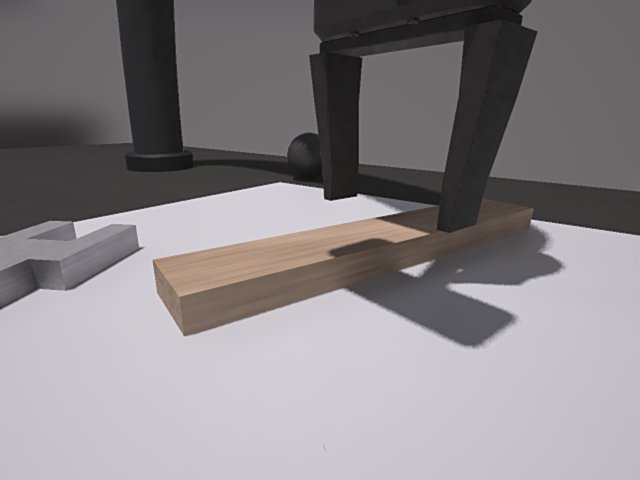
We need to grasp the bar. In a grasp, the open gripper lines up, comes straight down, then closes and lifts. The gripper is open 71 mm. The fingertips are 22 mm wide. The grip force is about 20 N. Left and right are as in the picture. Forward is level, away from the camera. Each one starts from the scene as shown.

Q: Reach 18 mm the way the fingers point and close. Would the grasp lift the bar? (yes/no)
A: yes

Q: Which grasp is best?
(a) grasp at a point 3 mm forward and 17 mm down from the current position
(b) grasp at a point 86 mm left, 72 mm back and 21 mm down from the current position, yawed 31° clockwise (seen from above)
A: (a)

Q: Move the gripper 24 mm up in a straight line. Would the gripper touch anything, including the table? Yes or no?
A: No

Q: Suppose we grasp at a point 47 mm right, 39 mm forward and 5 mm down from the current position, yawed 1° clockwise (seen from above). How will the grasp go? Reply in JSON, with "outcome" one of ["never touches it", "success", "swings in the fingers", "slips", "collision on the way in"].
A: {"outcome": "never touches it"}

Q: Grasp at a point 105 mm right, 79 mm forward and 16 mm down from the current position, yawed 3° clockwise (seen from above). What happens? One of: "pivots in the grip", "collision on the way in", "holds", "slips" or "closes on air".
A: closes on air

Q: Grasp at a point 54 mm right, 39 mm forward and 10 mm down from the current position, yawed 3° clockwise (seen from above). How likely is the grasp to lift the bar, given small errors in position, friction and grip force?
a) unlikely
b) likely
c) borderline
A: c
